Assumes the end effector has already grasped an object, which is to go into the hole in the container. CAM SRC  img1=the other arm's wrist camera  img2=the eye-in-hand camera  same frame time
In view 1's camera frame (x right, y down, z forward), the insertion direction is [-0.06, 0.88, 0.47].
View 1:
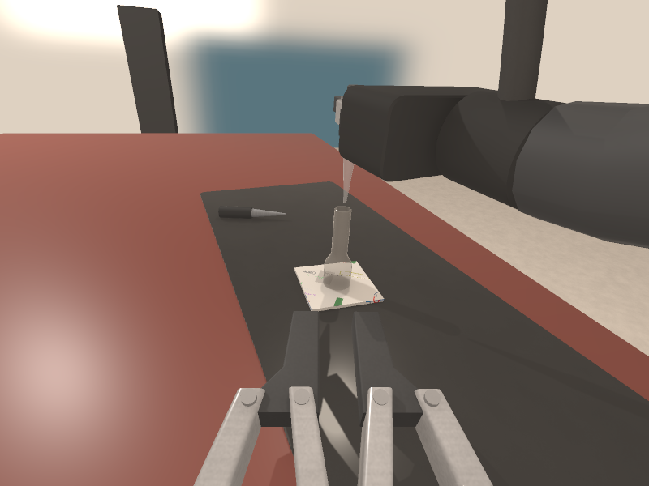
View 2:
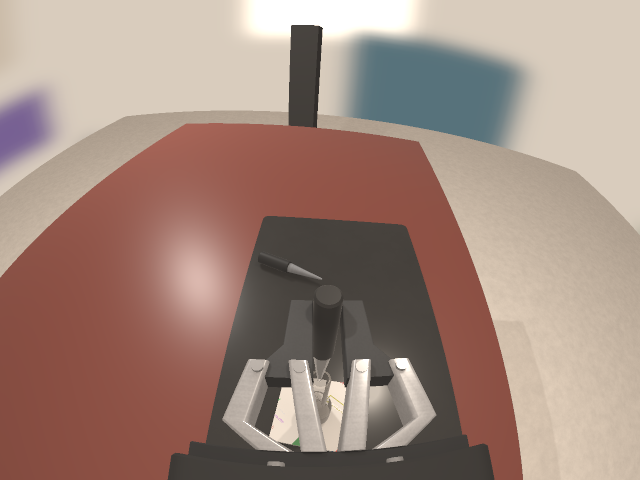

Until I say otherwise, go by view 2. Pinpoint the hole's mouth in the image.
[320, 379]
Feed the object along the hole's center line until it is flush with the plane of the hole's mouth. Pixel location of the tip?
[318, 384]
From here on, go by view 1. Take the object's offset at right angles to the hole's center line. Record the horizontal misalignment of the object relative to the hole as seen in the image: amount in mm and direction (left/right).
1 mm right
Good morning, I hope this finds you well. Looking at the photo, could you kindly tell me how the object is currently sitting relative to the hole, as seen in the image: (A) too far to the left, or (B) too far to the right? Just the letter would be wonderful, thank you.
B
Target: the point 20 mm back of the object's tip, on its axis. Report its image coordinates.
[347, 180]
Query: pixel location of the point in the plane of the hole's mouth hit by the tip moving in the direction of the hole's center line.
[344, 210]
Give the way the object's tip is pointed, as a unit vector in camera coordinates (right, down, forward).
[-0.05, 0.86, 0.50]
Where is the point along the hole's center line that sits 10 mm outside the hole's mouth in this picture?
[344, 198]
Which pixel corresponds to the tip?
[345, 202]
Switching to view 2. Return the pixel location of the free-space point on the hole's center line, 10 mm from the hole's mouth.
[321, 373]
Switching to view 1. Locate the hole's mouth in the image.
[343, 208]
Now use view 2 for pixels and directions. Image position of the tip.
[319, 380]
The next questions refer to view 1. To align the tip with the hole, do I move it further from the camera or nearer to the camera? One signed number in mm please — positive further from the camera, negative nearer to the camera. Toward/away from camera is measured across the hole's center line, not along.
4
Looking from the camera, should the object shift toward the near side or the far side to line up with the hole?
Far side
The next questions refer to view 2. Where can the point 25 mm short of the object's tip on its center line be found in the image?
[321, 364]
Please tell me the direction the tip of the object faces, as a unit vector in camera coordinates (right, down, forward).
[-0.04, 0.75, 0.66]
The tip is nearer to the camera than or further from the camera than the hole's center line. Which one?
Nearer
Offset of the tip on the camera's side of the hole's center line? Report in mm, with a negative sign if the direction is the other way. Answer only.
4
